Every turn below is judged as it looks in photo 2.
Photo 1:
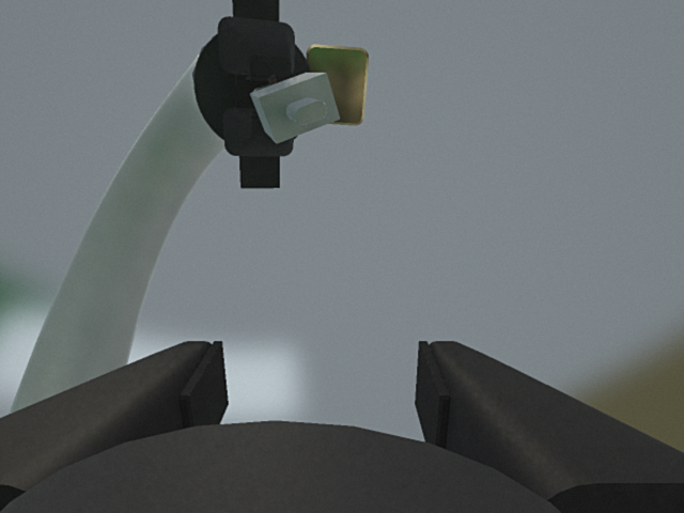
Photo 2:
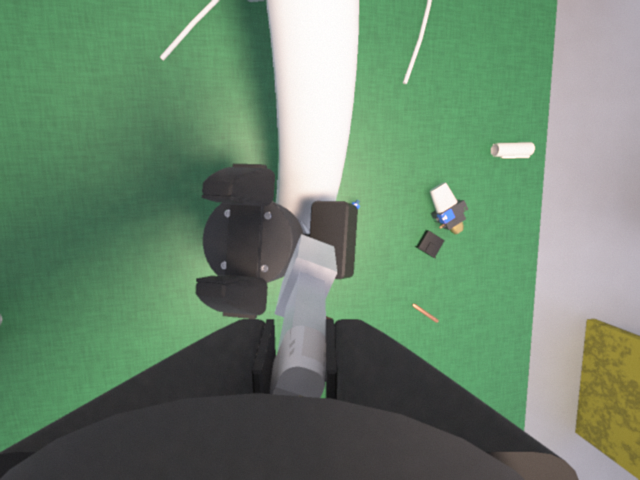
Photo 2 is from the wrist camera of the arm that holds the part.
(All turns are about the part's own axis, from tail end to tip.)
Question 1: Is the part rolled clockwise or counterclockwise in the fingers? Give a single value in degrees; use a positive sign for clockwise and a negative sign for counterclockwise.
22

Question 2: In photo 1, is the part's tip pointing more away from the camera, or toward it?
Toward
